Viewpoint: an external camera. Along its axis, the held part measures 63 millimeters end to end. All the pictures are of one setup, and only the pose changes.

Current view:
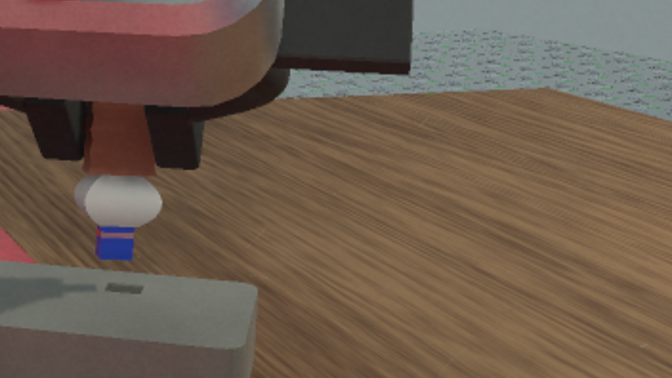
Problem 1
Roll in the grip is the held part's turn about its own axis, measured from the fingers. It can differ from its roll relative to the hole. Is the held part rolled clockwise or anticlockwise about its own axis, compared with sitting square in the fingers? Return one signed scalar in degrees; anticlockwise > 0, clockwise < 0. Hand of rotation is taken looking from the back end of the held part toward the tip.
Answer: 21
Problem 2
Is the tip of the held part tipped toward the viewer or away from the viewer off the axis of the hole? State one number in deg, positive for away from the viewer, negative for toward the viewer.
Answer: -7
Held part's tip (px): (113, 258)

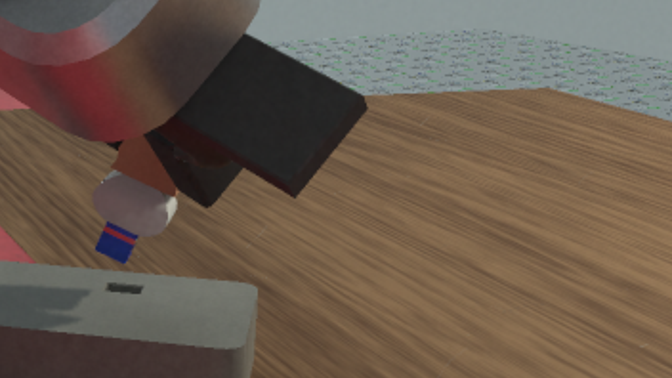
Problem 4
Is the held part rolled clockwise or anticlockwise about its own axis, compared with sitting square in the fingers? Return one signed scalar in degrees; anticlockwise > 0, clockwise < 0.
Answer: 28
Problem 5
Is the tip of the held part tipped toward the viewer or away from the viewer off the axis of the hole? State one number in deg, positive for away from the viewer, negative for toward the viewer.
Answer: 3
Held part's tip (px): (111, 254)

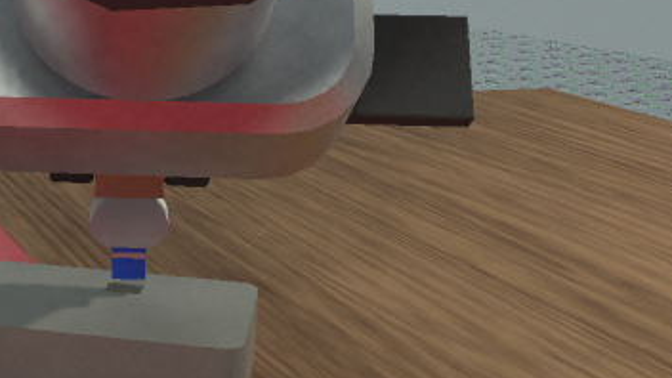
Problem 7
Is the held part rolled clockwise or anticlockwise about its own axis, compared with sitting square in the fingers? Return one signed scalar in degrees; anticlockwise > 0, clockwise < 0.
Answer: 0
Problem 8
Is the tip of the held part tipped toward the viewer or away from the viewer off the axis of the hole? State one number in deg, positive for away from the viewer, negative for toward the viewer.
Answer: 1
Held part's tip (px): (128, 275)

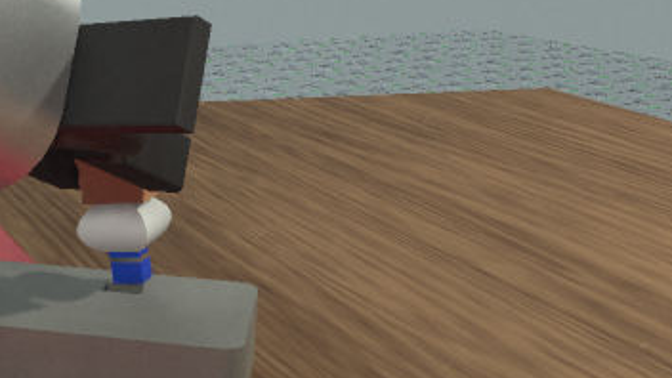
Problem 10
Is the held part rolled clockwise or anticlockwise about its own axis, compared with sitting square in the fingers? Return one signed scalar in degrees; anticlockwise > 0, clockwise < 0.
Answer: 12
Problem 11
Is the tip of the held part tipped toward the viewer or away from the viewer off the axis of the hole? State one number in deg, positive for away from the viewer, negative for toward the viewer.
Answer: -1
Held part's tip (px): (133, 280)

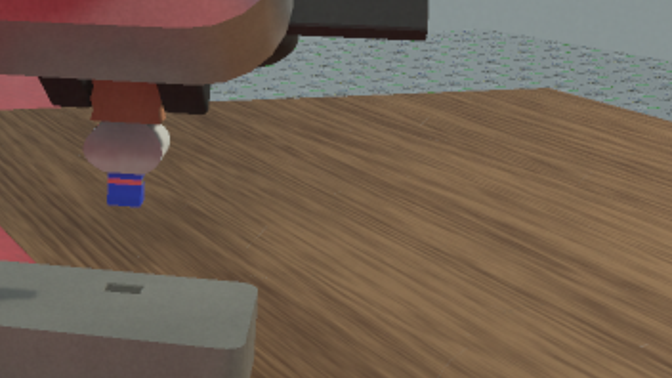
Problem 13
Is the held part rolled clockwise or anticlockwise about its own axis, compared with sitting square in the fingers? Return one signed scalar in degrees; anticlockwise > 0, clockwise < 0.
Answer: 0
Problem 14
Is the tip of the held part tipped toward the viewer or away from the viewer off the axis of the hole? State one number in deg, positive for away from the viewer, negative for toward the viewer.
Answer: 0
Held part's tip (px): (125, 203)

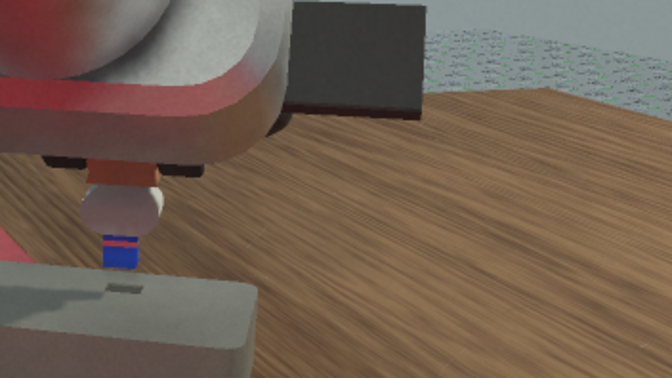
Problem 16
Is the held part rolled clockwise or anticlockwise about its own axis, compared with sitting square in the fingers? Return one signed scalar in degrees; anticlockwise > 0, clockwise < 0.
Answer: 4
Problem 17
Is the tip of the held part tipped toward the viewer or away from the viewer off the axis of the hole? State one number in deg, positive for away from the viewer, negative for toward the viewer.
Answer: 0
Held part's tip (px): (120, 264)

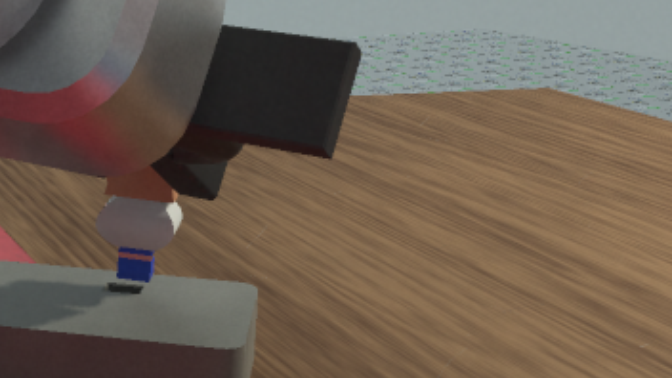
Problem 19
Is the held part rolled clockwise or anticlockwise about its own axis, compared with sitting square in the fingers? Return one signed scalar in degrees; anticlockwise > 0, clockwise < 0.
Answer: 18
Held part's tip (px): (134, 277)
